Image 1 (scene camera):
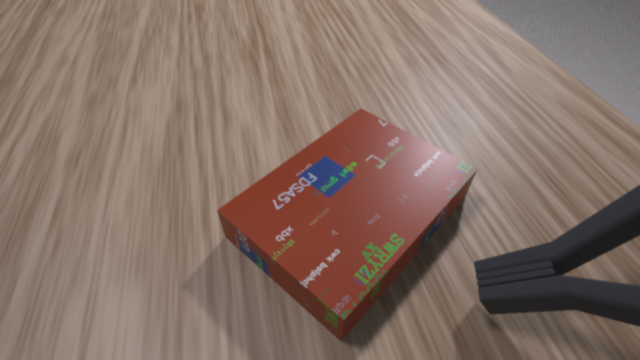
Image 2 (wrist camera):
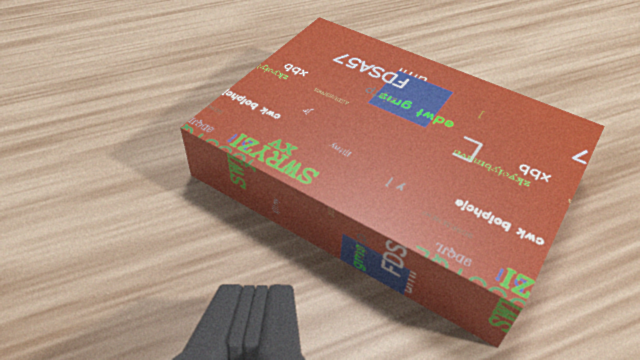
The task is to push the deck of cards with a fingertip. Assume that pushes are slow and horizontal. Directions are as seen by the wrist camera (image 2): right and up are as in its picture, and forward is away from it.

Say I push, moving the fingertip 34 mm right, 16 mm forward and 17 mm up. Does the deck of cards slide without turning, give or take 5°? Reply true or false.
false
